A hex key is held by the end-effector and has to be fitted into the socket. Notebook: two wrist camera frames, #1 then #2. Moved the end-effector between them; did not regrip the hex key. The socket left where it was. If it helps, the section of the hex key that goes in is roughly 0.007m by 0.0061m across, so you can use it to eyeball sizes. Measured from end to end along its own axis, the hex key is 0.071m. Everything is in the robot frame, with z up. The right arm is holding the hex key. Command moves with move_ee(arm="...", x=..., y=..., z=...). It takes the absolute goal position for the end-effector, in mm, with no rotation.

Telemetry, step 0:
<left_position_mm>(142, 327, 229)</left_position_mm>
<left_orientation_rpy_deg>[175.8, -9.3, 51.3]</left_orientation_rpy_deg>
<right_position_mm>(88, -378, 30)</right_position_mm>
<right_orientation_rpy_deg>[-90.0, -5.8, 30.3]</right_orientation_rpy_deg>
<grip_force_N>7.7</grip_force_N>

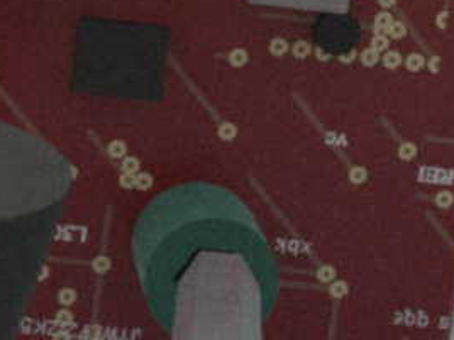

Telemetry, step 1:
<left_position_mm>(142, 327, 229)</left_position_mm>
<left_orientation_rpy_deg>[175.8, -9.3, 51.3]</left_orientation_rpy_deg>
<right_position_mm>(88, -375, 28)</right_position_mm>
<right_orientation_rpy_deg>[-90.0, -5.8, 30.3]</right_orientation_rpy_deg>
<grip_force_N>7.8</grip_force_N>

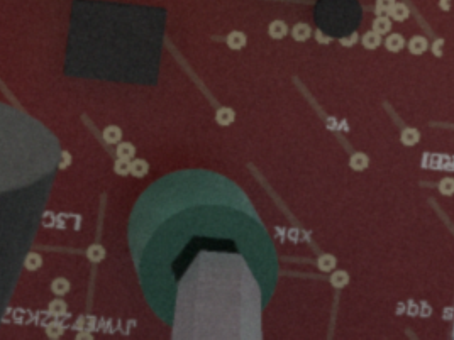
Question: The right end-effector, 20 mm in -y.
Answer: move_ee(arm="right", x=88, y=-395, z=28)
